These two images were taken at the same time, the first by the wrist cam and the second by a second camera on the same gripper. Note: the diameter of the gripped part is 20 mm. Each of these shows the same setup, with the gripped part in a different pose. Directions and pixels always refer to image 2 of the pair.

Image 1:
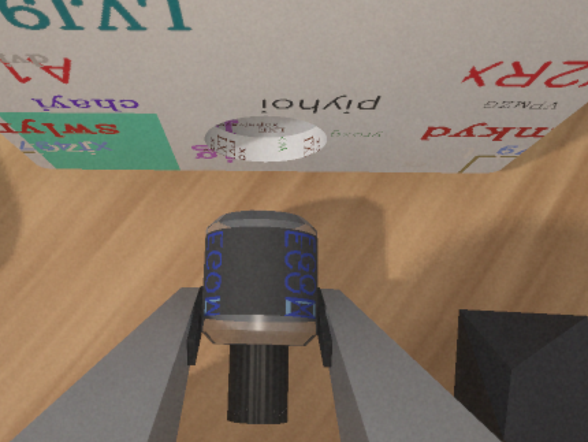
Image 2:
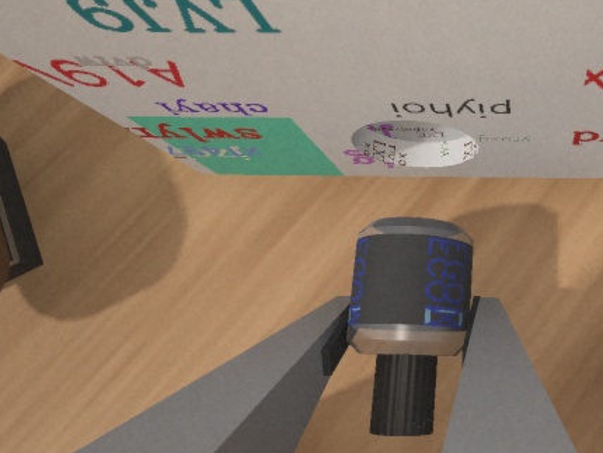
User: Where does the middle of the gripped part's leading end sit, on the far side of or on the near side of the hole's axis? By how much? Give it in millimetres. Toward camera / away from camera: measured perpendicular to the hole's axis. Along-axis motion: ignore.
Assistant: far side, 8.3 mm
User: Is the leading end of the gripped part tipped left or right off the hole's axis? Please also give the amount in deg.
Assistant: right, 1 deg
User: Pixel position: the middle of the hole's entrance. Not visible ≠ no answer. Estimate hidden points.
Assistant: (416, 146)

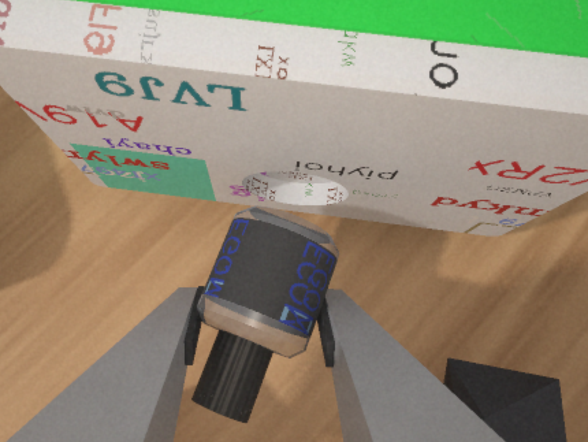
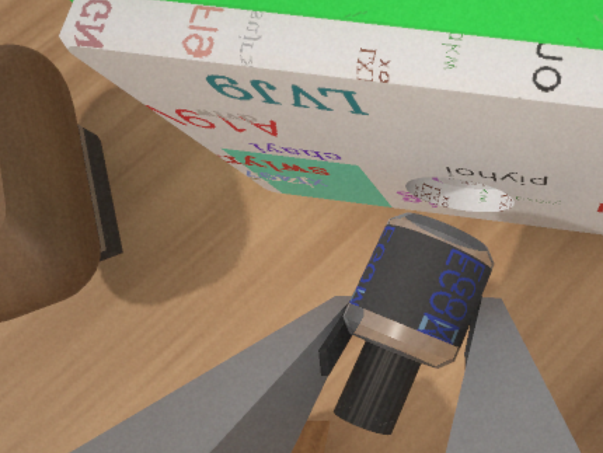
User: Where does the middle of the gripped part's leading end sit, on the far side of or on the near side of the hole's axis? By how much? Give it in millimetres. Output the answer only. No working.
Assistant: near side, 6.8 mm
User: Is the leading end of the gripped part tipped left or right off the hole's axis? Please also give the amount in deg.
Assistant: right, 14 deg
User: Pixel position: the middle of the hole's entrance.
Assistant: (460, 196)

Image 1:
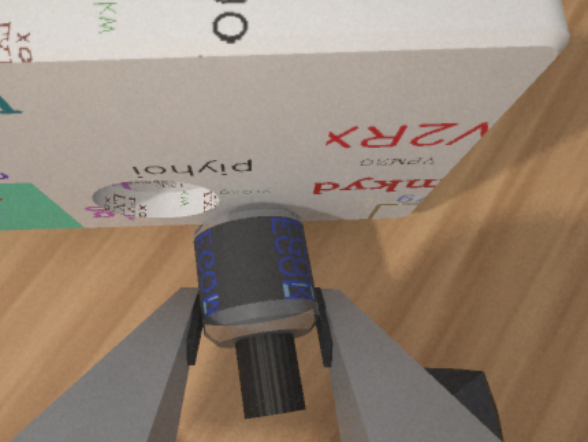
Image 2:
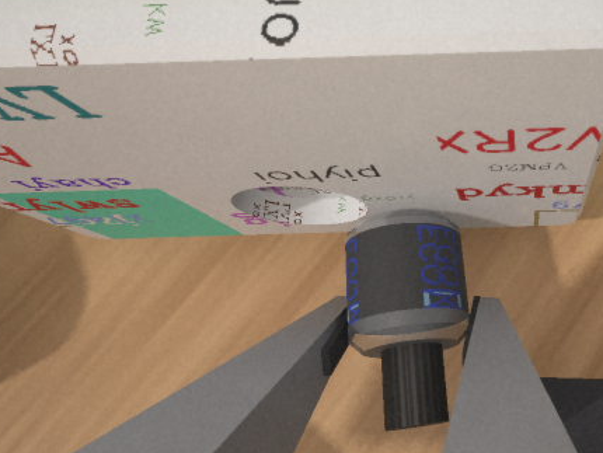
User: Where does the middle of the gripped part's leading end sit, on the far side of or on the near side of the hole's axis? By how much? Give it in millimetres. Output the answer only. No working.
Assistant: far side, 4.4 mm
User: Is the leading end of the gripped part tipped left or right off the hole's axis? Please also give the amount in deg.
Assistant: left, 5 deg
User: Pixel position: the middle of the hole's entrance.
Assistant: (301, 207)

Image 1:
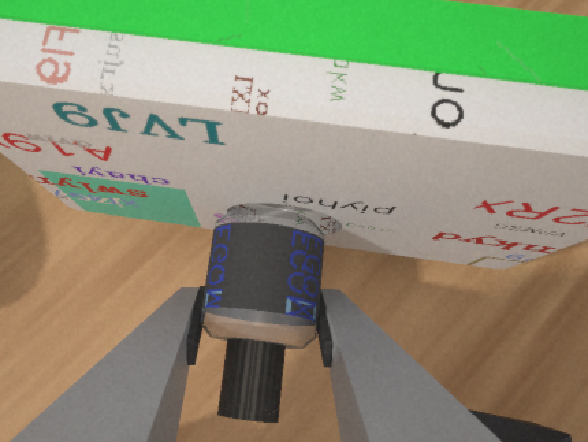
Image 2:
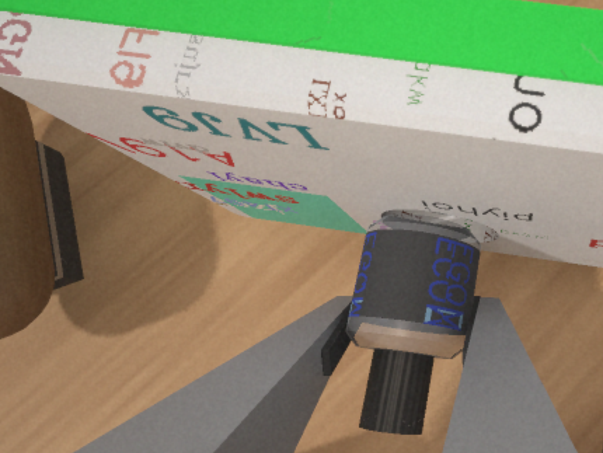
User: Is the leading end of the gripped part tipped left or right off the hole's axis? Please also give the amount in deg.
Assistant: left, 1 deg
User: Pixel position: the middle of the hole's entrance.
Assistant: (440, 227)

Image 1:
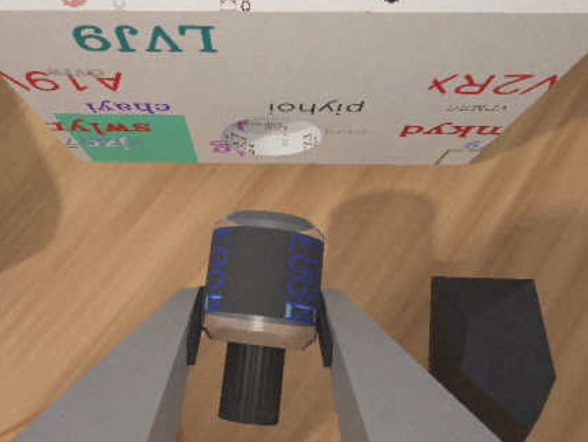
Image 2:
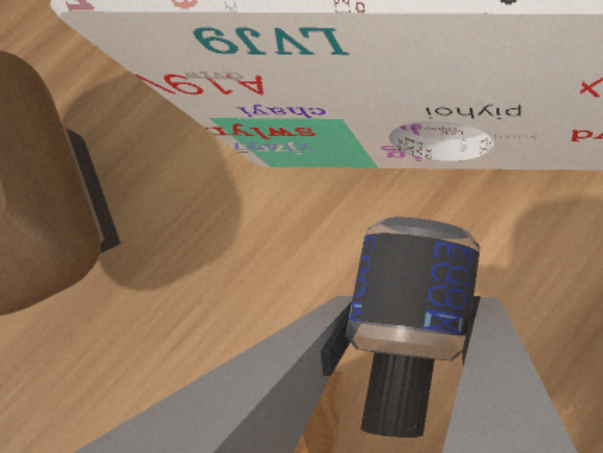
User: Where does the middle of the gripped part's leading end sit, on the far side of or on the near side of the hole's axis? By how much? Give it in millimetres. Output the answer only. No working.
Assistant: near side, 10.0 mm
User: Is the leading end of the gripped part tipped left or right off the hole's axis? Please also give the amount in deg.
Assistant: right, 6 deg
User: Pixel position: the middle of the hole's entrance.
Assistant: (441, 142)
